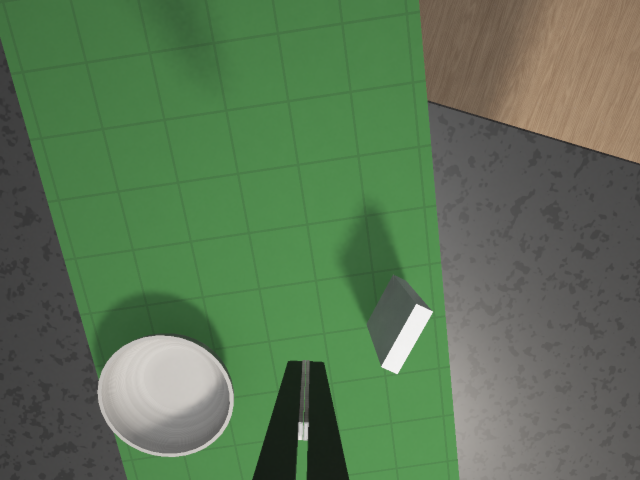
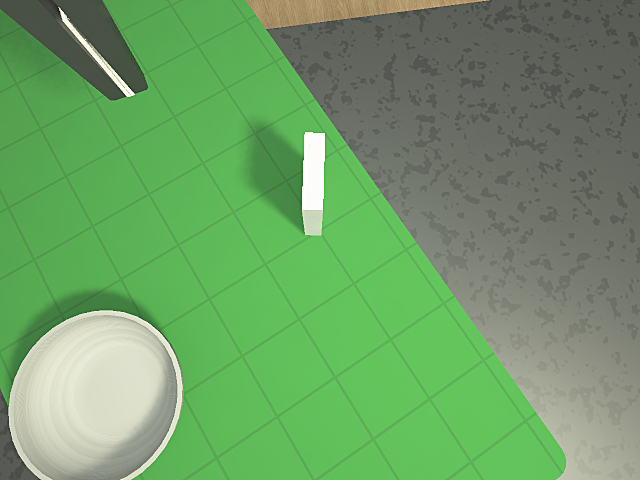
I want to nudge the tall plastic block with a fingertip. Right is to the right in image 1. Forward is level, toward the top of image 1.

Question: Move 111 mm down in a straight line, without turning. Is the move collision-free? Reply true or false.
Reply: true
